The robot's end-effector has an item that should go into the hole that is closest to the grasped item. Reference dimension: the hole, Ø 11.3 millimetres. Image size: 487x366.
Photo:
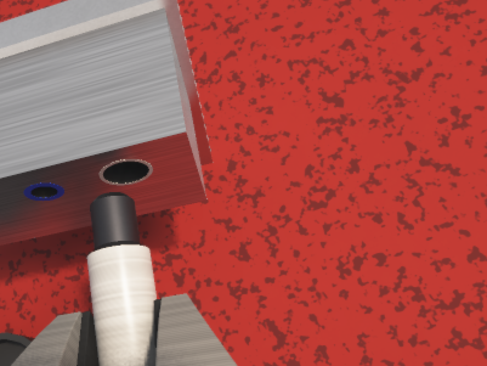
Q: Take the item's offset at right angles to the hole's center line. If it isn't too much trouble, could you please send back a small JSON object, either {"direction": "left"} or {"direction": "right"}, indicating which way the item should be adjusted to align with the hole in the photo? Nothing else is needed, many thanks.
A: {"direction": "right"}
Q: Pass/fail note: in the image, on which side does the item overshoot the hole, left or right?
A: Left
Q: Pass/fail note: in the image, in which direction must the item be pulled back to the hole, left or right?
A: Right
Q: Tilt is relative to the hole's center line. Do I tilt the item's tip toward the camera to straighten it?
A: No.
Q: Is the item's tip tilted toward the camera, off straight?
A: Yes.
